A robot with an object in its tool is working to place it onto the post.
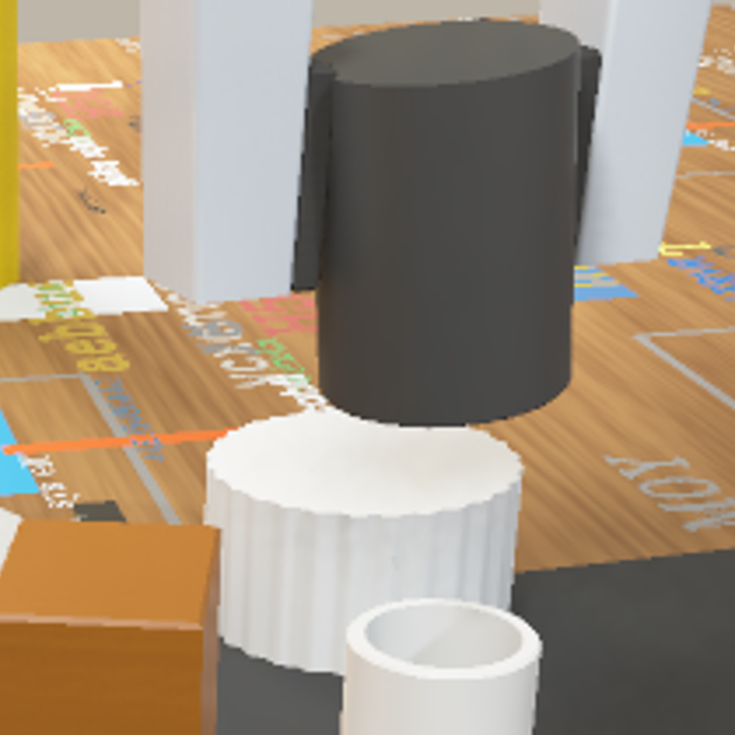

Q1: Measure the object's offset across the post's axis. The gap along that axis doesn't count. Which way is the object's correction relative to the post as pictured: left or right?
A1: Right
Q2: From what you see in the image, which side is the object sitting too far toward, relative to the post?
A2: The left
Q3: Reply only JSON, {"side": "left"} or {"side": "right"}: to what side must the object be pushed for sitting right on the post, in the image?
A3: {"side": "right"}
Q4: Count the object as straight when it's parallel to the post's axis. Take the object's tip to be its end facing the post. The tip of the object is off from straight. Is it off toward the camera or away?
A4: away
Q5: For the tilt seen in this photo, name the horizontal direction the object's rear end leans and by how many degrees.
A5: Left, 4.3°
